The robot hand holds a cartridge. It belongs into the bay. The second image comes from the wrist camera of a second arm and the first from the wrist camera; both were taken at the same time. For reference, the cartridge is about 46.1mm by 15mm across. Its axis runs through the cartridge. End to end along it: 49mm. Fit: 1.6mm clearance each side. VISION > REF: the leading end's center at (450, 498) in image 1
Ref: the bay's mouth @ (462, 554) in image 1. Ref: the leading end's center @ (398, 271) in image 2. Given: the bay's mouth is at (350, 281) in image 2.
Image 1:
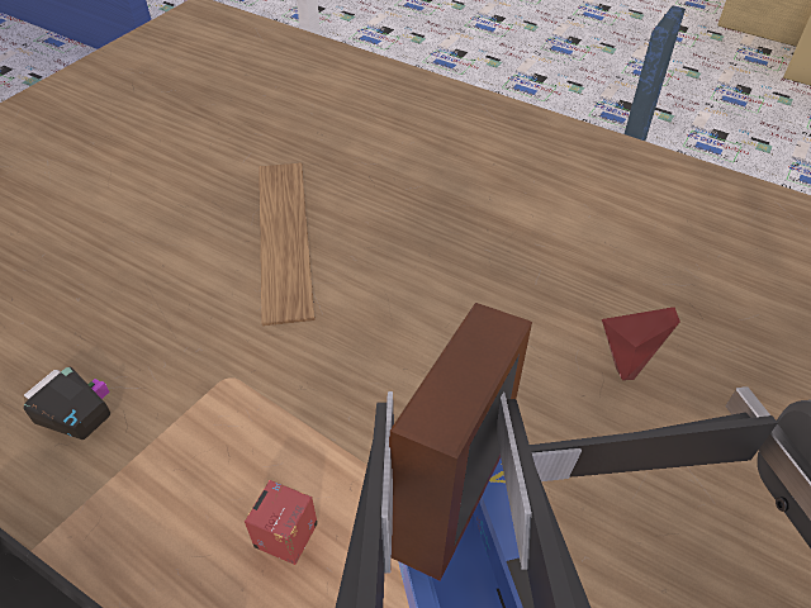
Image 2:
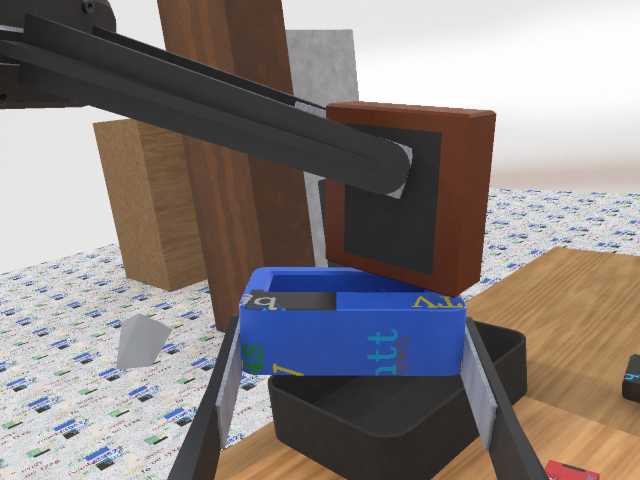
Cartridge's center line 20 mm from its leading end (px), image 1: (456, 451)
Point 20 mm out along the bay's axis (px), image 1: (464, 511)
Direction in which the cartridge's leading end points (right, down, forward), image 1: [-0.06, 0.76, 0.65]
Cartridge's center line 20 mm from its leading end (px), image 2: (401, 208)
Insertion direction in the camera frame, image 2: [-0.01, 0.97, 0.25]
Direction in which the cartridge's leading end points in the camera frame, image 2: [-0.01, 0.95, 0.32]
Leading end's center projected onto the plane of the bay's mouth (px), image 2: (398, 282)
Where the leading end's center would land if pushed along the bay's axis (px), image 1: (449, 505)

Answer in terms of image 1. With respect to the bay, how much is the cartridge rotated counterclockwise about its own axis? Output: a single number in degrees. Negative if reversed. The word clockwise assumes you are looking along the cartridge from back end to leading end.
-40

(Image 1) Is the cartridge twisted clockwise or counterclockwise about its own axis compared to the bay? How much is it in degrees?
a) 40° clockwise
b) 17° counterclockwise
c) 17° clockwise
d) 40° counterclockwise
a

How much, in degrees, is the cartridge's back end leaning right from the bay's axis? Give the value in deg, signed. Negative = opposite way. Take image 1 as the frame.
4

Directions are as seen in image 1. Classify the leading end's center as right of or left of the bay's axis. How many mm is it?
Left, 3.8 mm

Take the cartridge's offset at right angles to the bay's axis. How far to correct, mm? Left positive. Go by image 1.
-3.8 mm

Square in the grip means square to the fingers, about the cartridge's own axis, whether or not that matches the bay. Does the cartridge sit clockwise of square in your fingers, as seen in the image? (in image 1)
Yes

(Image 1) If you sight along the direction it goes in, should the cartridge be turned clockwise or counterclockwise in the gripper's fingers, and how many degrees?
Counterclockwise, 27 degrees

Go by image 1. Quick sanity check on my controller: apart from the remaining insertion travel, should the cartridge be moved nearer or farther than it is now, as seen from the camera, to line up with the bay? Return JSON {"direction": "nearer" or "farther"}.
{"direction": "nearer"}

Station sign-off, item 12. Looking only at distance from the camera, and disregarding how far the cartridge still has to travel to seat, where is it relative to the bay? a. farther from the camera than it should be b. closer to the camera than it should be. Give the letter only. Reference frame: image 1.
a

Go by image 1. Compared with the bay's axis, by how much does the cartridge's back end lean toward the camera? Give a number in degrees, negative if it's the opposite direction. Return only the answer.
-1

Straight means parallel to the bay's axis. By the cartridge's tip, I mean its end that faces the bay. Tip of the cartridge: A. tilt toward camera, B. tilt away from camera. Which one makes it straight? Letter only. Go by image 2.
A

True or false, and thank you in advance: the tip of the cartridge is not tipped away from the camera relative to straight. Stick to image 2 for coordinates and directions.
False
